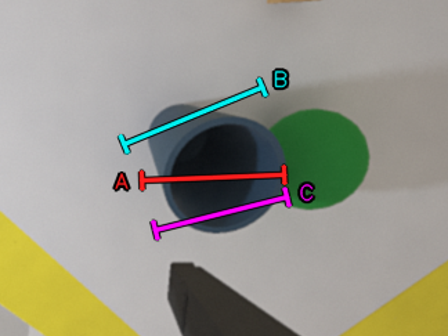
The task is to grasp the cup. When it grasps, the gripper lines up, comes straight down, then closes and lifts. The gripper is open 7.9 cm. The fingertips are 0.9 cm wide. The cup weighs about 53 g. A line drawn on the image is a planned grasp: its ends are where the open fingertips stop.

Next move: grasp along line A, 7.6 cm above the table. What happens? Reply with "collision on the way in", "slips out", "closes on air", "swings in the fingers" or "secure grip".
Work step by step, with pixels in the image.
Open fingertips: (141, 180) and (284, 174)
Way in: clear.
The fingers overlap it by 2.3 cm from their tips.
Width at the pads: 5.9 cm
Once gripped, the pads press on it about 5° from head-on.
Weight: about 53 g
Center of mass: (197, 152), 0.7 cm horizontally from the middle of where it's gripped
The pads can hold that.
Answer: secure grip
